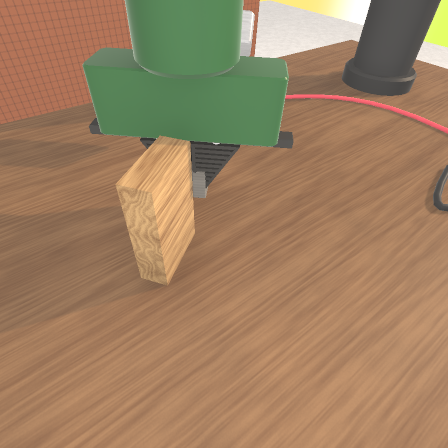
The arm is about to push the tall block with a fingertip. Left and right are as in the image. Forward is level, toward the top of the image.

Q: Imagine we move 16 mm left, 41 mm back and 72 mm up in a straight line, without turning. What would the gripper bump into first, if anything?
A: The tall block
